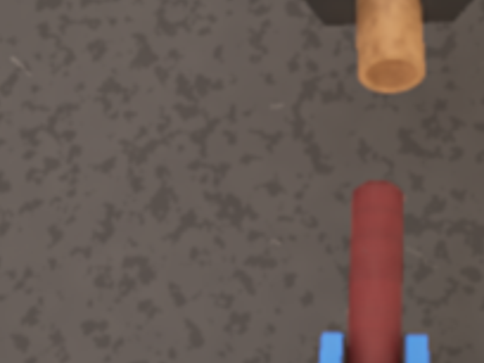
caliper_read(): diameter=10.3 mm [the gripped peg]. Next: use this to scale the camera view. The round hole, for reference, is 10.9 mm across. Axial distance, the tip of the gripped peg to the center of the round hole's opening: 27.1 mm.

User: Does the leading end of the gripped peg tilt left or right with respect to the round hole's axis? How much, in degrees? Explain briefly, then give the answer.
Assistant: Leading end at (378, 187)
30 mm back along its center line: (374, 333)
If it were straight, that would be at (383, 332)
The difference has a component of 9.3 px left
At about 5.31 px/mm, that's 9.3 / 5.31 = 1.8 mm
Its rear end leans asin(1.8 / 30) = 3° that way, so its leading end points right
Answer: Right, 3°
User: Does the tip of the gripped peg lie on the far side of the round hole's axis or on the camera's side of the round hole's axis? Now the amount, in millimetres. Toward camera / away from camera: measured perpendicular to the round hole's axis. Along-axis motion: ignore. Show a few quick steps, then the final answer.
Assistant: Leading end at (378, 187), round hole at (391, 74)
Gap along the axis ≈ 27.1 mm
Pushed straight in, it lands at (373, 68)
Its miss has a component of 7.0 px towards the camera
Scale that way ≈ 2.72 px/mm
Offset = 7.0 / 2.72 = 2.6 mm
Answer: Camera's side, 2.6 mm
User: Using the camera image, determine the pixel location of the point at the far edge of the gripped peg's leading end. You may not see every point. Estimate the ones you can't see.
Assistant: (378, 194)
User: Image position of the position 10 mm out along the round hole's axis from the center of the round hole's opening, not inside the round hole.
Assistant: (393, 116)
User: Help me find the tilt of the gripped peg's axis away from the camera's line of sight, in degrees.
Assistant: 65°
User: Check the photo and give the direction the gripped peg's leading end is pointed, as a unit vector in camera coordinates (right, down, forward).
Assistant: [0.02, -0.96, 0.28]
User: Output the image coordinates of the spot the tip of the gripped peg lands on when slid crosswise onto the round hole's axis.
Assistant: (397, 192)
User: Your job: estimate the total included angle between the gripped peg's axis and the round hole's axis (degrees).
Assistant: 3°
